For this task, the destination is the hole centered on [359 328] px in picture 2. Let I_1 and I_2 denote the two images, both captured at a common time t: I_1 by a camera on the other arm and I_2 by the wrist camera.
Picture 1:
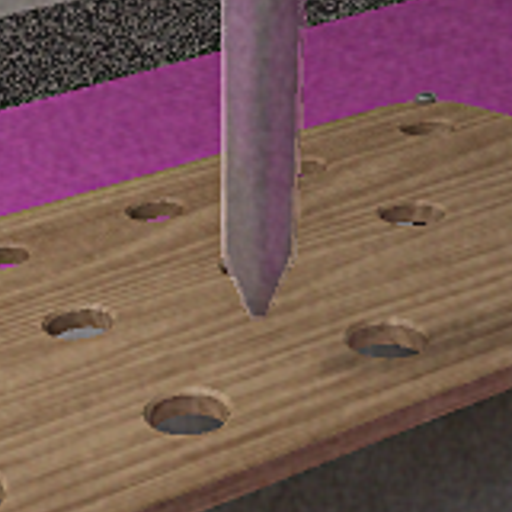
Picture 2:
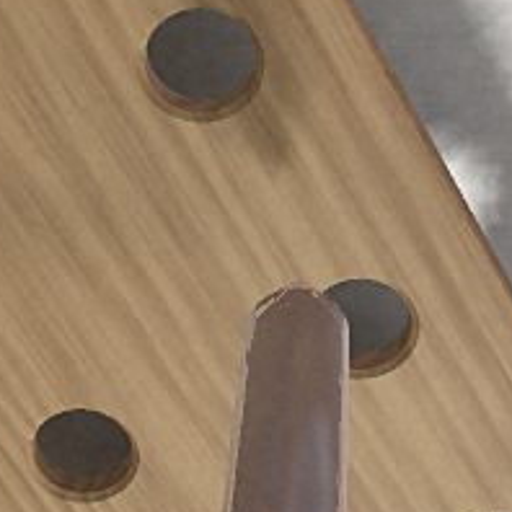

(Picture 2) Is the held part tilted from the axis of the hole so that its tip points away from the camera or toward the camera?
away
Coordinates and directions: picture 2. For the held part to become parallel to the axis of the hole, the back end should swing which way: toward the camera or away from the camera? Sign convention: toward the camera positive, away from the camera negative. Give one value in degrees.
-2
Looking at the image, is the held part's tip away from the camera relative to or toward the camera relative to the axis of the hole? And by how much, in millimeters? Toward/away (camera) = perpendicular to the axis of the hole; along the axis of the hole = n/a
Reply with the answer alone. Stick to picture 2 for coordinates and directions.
toward, 12.2 mm
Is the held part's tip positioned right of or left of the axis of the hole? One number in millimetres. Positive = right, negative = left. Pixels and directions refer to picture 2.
-6.8
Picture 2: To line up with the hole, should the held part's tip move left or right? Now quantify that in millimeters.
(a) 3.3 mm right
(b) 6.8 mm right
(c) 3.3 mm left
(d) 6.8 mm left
b
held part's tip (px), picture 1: (257, 317)
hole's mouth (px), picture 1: (188, 410)
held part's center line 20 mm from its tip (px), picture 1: (260, 193)
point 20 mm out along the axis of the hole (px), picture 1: (182, 296)
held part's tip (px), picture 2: (300, 290)
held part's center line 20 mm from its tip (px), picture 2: (293, 381)
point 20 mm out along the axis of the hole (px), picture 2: (366, 420)
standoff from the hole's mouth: 11.6 mm
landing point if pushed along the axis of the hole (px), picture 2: (299, 242)
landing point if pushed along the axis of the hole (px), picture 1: (258, 381)
